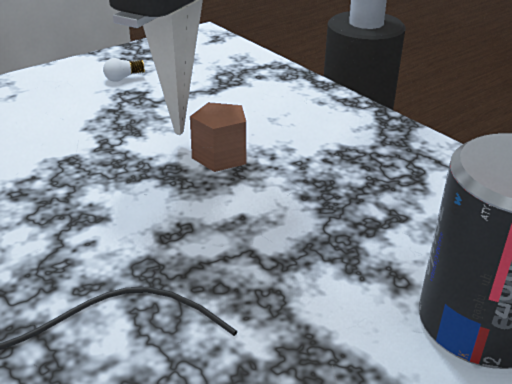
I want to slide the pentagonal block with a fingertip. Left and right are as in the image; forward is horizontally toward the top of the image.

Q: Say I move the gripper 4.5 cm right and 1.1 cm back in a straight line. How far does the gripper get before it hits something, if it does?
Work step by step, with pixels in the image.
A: Path of the gripper's tip: (179, 133) to (232, 141)
Height above the table: 1.1 cm to 1.1 cm
After 1.6 cm, a finger hits the pentagonal block at (202, 107).
Answer: About 1.6 cm
